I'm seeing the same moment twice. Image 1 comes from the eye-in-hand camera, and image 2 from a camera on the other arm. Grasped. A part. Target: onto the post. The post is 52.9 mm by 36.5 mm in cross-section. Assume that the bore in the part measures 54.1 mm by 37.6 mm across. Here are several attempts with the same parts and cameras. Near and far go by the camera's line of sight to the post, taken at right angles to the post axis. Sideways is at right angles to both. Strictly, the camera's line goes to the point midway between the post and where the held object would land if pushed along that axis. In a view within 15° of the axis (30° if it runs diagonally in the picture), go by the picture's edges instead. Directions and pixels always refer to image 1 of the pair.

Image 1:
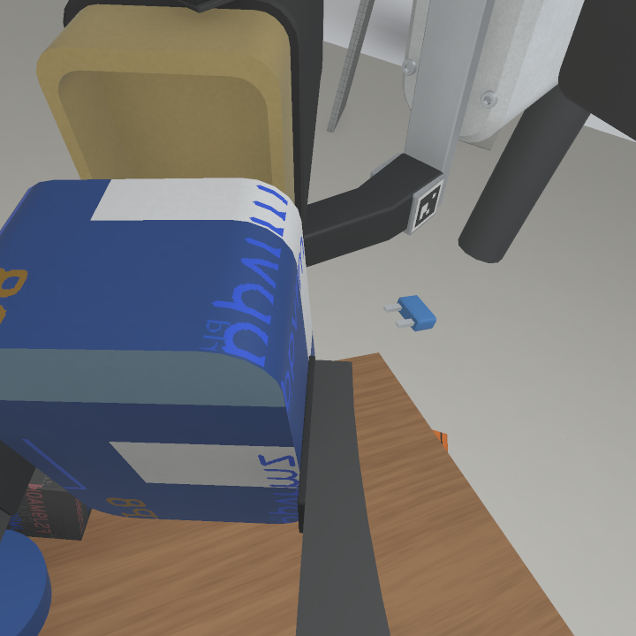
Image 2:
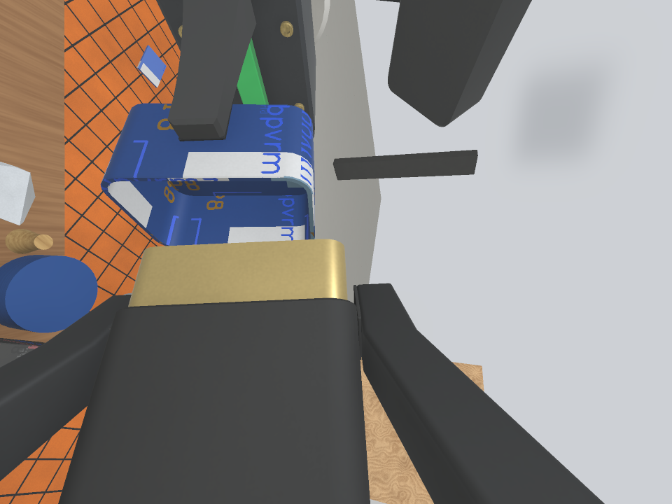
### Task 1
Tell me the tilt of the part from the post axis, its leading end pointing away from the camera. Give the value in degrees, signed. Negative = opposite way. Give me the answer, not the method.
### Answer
0
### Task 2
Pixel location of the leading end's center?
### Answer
[198, 311]
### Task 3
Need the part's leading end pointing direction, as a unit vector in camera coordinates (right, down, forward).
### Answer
[0.05, -0.78, 0.62]

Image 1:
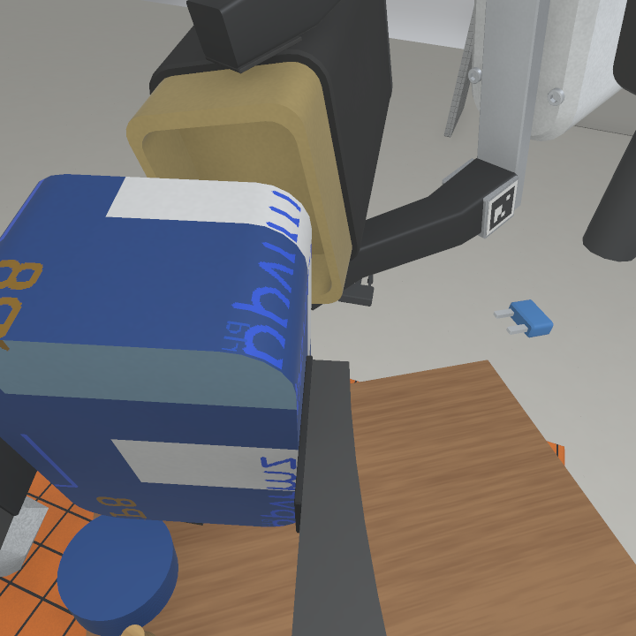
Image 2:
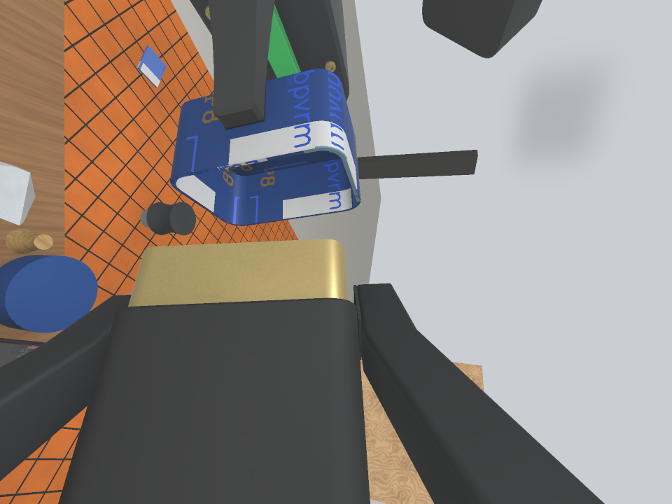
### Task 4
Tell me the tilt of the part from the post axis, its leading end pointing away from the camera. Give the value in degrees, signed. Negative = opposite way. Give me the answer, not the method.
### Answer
4
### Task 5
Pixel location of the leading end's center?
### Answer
[198, 312]
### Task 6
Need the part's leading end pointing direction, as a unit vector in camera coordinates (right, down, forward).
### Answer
[0.05, -0.77, 0.63]

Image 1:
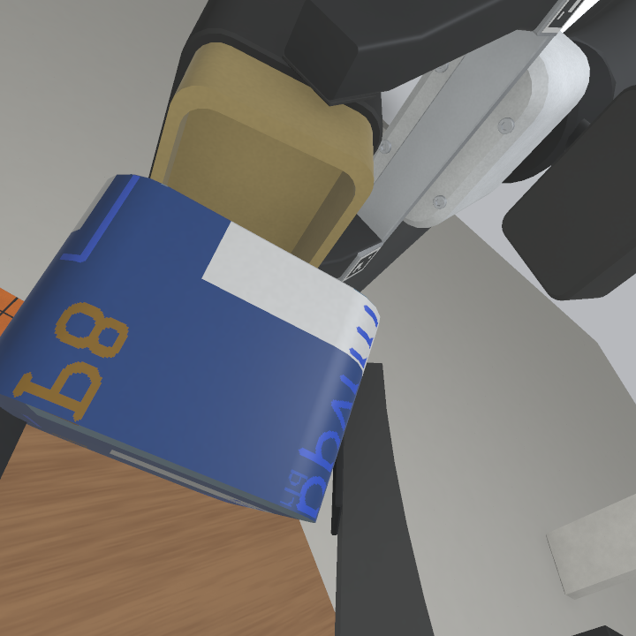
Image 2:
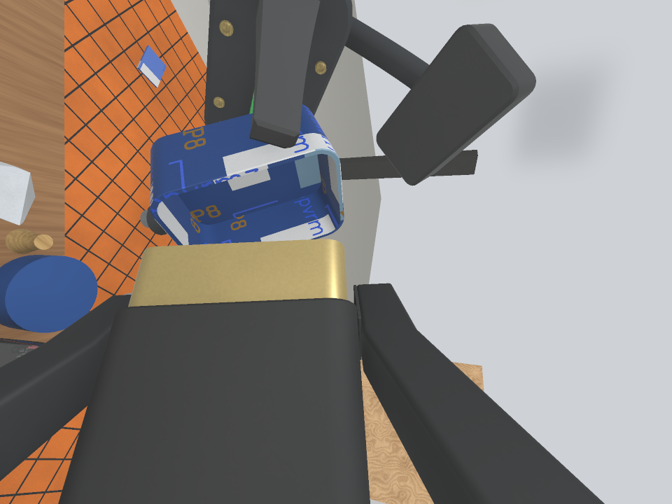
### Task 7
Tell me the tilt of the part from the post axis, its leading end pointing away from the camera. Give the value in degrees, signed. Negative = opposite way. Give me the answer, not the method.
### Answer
-17
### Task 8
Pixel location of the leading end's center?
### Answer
[217, 307]
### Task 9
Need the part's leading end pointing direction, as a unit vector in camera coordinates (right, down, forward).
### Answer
[0.32, -0.85, 0.41]

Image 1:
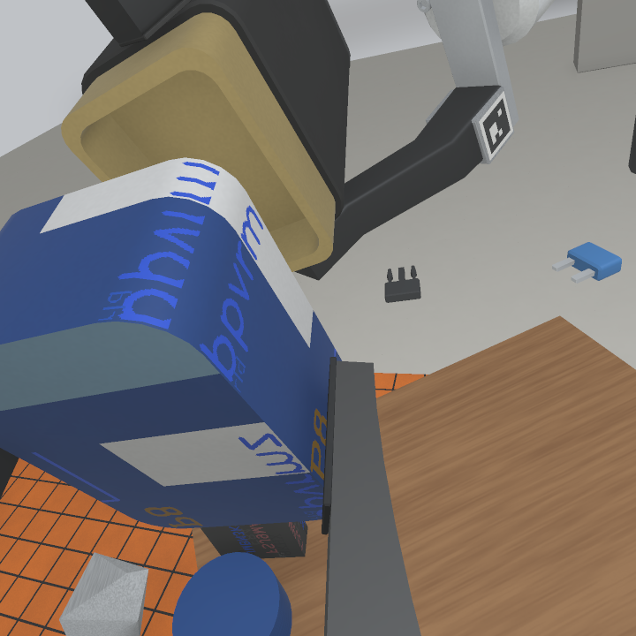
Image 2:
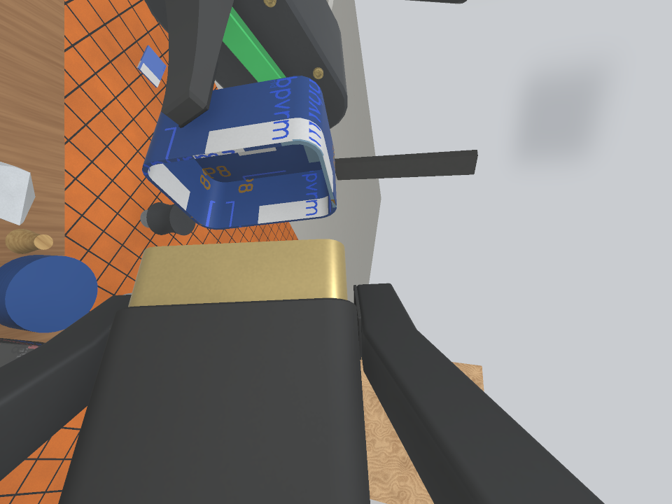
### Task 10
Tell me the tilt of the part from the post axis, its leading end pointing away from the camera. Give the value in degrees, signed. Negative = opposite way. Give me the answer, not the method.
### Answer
0
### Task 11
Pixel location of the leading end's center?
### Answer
[198, 313]
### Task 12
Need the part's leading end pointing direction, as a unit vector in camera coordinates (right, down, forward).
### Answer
[0.06, -0.76, 0.64]

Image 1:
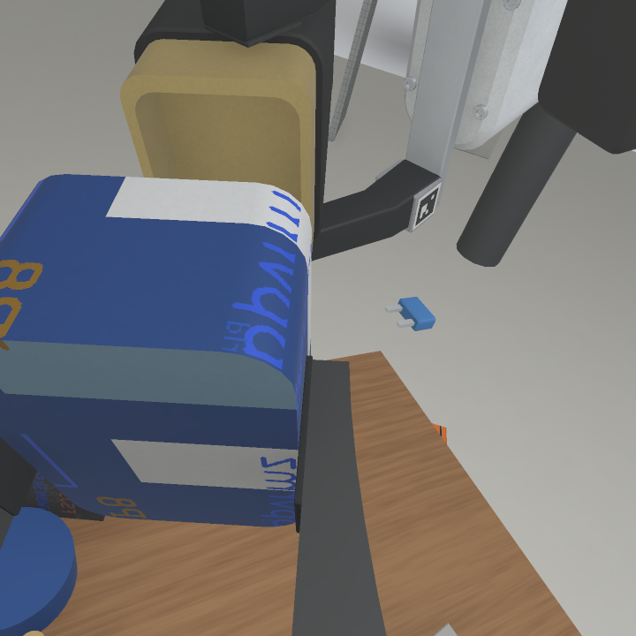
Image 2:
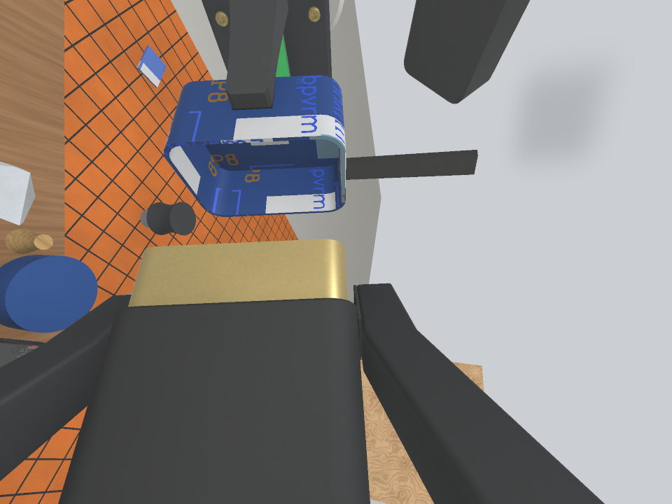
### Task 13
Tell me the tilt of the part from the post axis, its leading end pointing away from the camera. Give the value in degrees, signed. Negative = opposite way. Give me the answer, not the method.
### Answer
0
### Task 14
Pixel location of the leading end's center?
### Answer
[198, 312]
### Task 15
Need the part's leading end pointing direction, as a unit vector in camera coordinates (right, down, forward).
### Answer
[0.05, -0.77, 0.63]

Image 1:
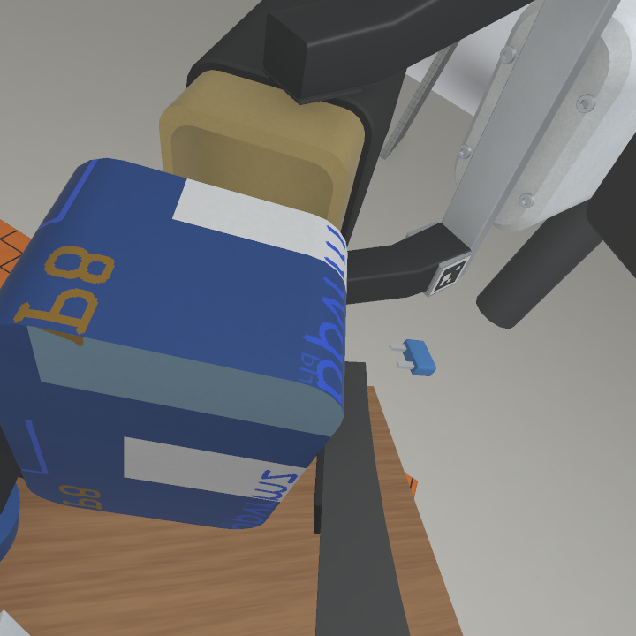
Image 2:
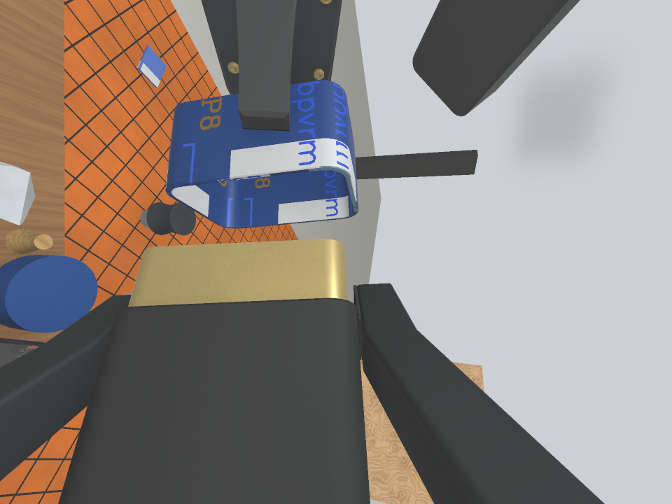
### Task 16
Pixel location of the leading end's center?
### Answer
[198, 312]
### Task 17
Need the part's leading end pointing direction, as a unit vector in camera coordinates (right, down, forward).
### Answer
[0.05, -0.77, 0.63]
